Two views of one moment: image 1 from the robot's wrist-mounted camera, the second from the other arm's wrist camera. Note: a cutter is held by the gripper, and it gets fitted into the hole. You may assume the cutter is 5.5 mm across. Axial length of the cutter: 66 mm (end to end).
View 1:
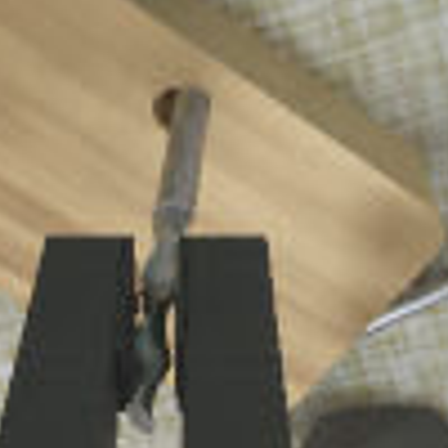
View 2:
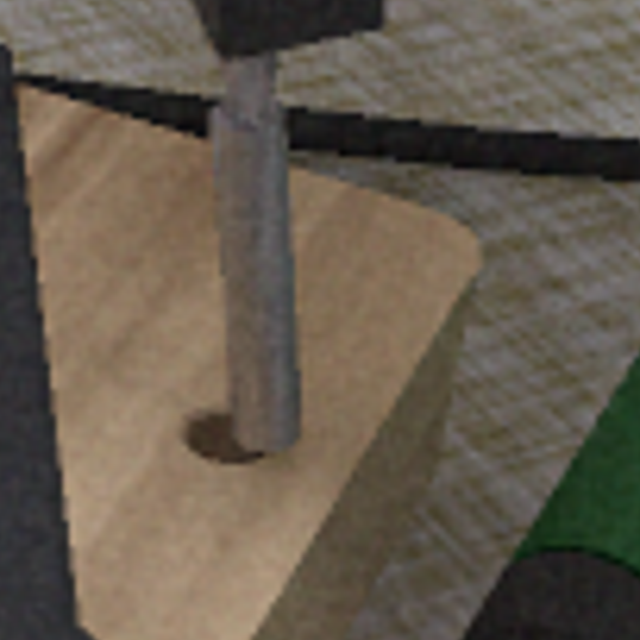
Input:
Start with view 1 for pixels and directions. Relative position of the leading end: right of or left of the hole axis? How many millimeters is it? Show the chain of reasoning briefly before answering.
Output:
Leading end at (193, 100), hole at (173, 110)
Gap along the axis ≈ 2.0 mm
Pushed straight in, it lands at (193, 95)
Its miss has a component of 18.8 px right
Scale that way ≈ 6.48 px/mm
Offset = 18.8 / 6.48 = 2.9 mm
=> right, 2.9 mm
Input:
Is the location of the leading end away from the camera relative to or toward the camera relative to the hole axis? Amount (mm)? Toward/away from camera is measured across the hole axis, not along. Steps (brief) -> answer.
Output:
View 1: leading end at (193, 100), hole at (173, 110)
View 2: leading end at (267, 437), hole at (225, 434)
Let g be the gap along the axis, d the offset away from view 1's camera, and s the offset to the right in view 1
s ≈ 2.9 mm
In view 1 it looks -1.7 mm out along the axis: 0.39 g + 0.92 d - 0.02 s = -1.7
In view 2 it looks 0.3 mm out along the axis: 0.79 g - 0.15 d - 0.59 s = 0.3
Solving: g = 2.0 mm, d = -2.7 mm
=> toward, 2.7 mm
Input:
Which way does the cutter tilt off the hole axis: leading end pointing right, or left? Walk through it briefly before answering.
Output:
Leading end at (193, 100)
50 mm back along its center line: (156, 319)
If it were straight, that would be at (183, 264)
The difference has a component of 22.5 px left
At about 8.43 px/mm, that's 22.5 / 8.43 = 2.7 mm
Its back end leans asin(2.7 / 50) = 3° that way, so its leading end points right
=> right
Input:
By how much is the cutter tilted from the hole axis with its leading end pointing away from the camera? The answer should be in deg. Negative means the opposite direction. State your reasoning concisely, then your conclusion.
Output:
If it were straight, the cutter would be seen about 22° from end-on
It's seen about 32° from end-on
Its back end leans 32 - 22 = 10° away from the camera, so its leading end points toward the camera
=> -10
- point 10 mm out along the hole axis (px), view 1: (170, 136)
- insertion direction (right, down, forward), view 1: [0.00, -0.54, 0.84]
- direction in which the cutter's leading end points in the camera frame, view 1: [0.07, -0.66, 0.74]
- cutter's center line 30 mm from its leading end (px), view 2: (247, 105)
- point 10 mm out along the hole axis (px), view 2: (240, 333)
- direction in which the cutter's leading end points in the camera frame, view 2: [0.12, 0.85, 0.52]
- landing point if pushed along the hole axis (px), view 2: (264, 457)
